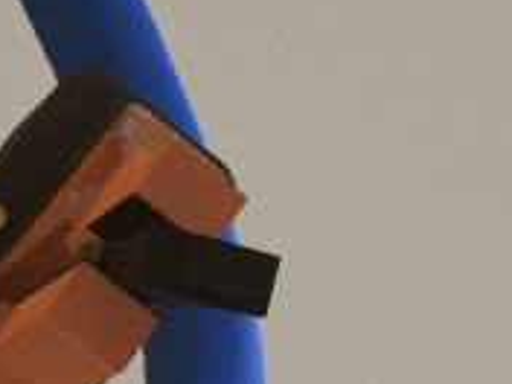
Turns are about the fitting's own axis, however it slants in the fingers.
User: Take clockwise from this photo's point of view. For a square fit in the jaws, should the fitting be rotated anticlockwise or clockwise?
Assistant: Clockwise
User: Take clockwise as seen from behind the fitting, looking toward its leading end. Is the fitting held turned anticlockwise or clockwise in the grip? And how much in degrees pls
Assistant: 24° clockwise
